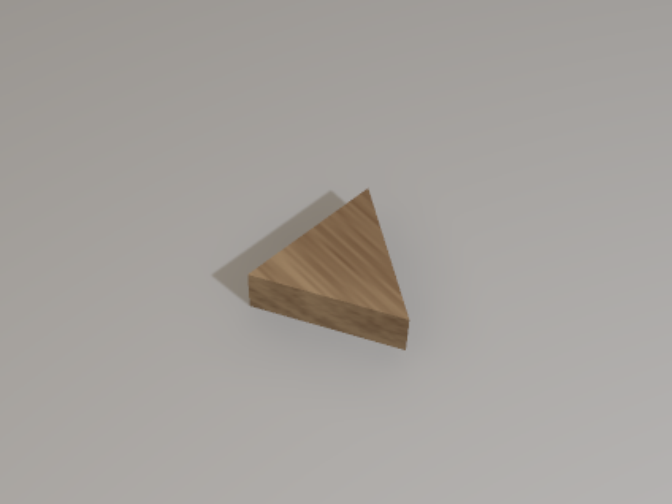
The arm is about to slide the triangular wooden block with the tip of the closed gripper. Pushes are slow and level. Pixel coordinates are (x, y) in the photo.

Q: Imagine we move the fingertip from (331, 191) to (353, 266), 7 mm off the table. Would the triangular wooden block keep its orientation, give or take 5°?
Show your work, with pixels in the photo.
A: In the photo, it goes mostly down.
The center of mass is at (341, 275). Projected to the push's height, it's at (340, 282).
The push's line passes right of the center of mass.
Pushing down, right of the center of mass, turns it clockwise.
Answer: No
